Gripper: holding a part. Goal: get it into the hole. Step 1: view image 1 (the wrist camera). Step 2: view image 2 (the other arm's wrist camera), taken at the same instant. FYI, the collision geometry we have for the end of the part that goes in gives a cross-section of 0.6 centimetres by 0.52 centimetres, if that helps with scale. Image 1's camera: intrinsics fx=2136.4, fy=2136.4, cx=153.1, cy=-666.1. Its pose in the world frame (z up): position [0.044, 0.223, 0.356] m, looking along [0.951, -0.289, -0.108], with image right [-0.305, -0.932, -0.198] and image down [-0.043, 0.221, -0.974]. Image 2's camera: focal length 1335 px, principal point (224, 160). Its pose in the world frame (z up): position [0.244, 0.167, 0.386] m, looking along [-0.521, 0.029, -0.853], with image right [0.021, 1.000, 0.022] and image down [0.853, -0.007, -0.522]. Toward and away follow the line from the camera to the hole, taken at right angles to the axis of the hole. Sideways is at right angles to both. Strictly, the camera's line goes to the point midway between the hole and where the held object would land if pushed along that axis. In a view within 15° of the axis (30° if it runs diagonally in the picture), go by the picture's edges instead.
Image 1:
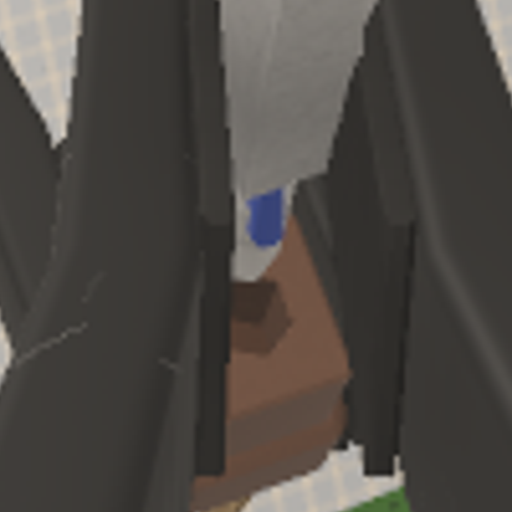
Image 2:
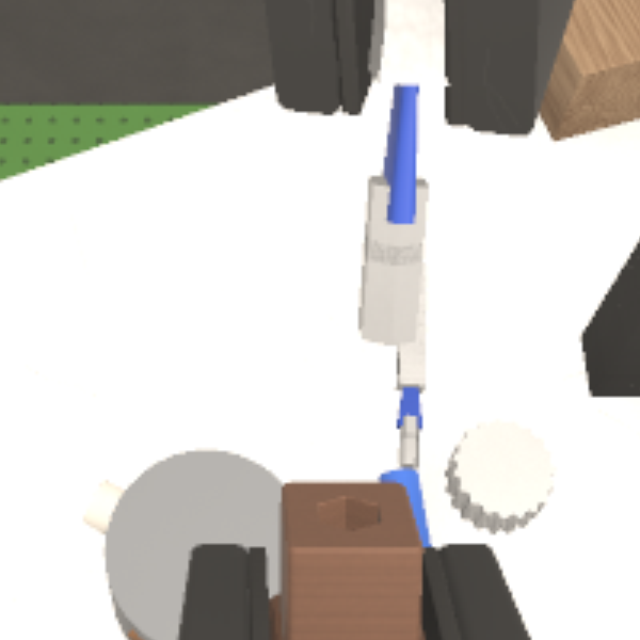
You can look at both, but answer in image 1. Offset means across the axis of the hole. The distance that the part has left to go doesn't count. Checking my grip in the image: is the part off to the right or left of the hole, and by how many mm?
Left, 3 mm
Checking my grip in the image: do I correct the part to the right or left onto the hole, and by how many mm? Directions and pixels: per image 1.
Right, 3 mm
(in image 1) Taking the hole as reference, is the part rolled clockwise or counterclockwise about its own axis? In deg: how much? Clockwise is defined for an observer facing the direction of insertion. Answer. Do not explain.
counterclockwise, 1.2°
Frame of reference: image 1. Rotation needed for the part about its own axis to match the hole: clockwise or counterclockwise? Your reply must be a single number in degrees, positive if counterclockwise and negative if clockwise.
-1.2
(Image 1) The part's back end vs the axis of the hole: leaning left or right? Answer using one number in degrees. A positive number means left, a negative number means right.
2.2
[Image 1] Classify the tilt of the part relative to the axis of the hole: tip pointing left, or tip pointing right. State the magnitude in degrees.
right, 2.2°
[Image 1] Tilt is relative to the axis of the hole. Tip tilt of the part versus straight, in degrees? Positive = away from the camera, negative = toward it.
+1.6°
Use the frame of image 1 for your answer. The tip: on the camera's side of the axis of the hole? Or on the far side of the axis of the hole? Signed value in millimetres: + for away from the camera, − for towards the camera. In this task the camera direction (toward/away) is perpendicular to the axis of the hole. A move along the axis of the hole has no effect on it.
-2
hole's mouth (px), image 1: (252, 314)
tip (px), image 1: (240, 245)
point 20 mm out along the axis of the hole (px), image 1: (282, 232)
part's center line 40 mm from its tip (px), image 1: (281, 35)
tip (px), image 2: (386, 335)
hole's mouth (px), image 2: (349, 513)
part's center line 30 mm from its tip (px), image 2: (411, 21)
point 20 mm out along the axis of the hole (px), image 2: (353, 321)
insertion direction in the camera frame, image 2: [0.00, 0.97, 0.23]
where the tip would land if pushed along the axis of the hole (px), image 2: (381, 515)
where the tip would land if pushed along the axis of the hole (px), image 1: (215, 320)
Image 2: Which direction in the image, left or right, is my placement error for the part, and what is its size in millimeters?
Right, 3 mm
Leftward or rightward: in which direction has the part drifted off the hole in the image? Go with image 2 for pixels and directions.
Rightward
